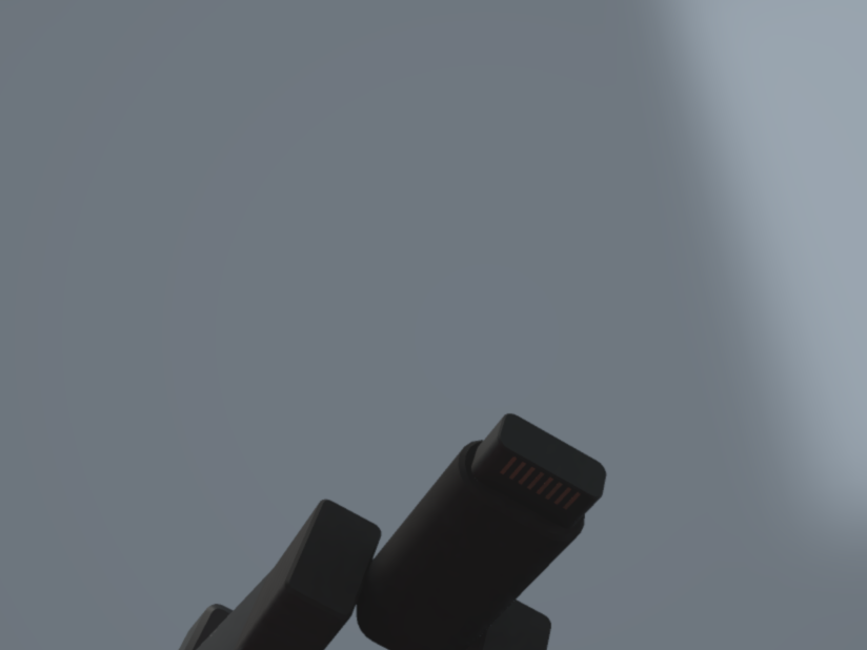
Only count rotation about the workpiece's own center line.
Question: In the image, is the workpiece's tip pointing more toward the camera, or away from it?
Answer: Toward
